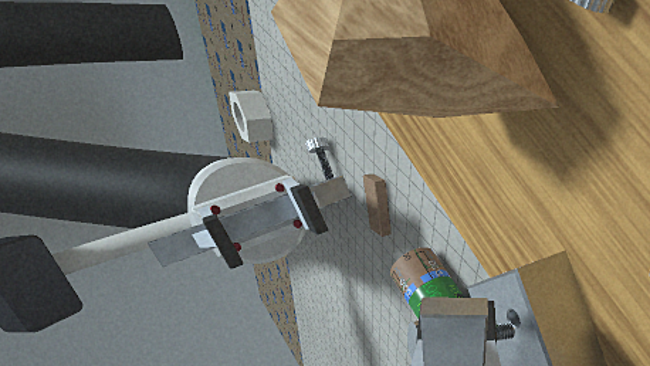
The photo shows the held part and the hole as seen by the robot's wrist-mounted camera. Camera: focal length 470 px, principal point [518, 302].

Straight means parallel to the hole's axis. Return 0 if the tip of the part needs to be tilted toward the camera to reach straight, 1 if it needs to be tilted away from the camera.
1

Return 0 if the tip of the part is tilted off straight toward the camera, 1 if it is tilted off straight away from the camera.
0

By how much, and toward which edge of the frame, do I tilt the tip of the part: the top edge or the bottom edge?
15° toward the top edge

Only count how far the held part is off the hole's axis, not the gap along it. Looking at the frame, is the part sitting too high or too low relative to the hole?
Too low

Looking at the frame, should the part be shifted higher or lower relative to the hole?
Higher

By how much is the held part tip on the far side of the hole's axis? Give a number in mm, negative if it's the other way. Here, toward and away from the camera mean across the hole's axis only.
-1
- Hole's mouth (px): [513, 318]
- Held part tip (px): [511, 330]
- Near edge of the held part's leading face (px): [514, 328]
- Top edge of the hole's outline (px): [509, 310]
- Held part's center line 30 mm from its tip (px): [431, 341]
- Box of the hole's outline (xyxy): [507, 310, 519, 327]
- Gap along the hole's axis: 4 mm
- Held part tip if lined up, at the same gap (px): [505, 322]
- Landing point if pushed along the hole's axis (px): [519, 326]
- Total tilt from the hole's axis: 16°
